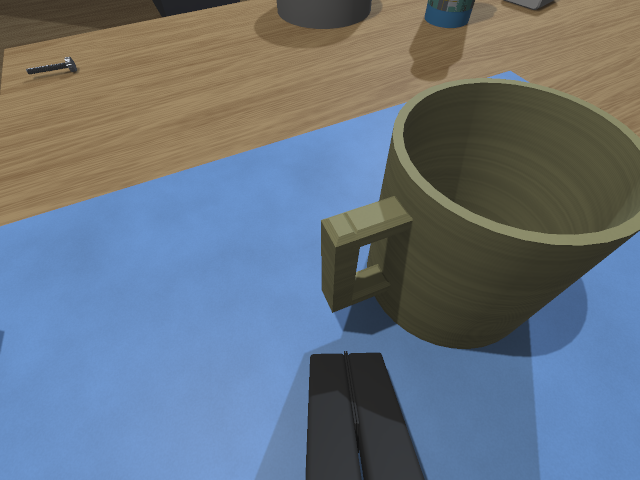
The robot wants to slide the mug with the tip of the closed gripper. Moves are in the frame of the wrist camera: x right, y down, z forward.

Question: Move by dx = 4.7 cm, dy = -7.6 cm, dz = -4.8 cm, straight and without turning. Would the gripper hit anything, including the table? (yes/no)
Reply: yes

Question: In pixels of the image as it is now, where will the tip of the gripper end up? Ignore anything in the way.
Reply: (533, 145)
